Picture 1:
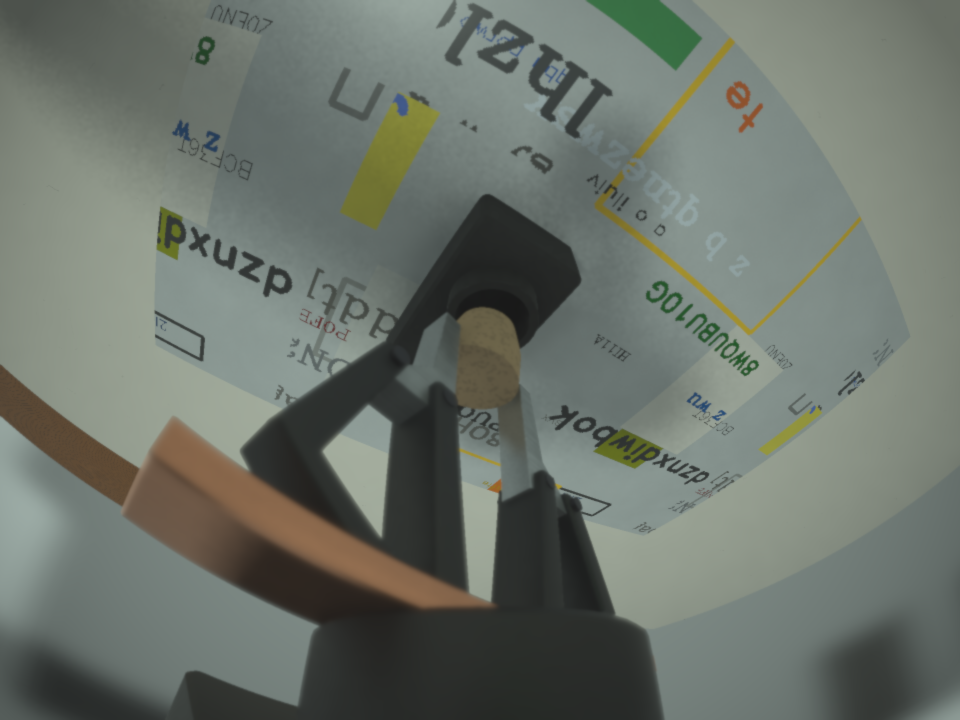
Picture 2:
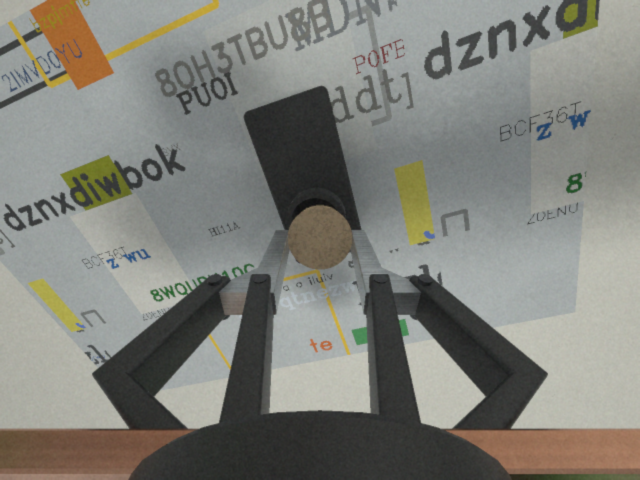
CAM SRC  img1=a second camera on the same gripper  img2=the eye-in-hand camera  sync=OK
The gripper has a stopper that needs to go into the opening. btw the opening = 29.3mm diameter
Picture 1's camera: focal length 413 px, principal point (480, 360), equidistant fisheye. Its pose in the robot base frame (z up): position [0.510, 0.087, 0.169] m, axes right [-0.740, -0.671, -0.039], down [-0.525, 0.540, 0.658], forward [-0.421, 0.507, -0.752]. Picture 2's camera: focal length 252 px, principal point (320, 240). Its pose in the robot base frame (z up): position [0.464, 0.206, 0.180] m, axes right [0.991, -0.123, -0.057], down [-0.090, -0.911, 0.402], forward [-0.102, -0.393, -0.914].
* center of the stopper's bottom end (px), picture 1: (486, 331)
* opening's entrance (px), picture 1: (492, 321)
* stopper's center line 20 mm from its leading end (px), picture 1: (475, 369)
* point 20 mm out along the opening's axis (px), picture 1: (491, 354)
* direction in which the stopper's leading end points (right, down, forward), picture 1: [0.19, -0.69, 0.70]
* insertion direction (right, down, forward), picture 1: [0.04, -0.66, 0.75]
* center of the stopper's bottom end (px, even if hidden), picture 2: (319, 228)
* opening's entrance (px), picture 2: (315, 222)
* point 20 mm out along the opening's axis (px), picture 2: (312, 235)
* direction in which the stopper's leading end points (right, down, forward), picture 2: [0.00, -0.26, 0.97]
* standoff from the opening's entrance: 9.5 mm
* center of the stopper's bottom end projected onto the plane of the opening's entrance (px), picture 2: (320, 222)
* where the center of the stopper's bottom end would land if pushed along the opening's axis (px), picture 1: (486, 316)
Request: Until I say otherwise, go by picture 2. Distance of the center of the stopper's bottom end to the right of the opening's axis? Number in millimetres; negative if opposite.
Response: 3.1
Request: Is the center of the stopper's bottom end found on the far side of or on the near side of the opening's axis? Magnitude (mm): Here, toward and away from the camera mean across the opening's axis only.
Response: near side, 0.6 mm
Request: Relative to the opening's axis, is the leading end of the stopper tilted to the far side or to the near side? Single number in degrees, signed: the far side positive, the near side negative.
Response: 9
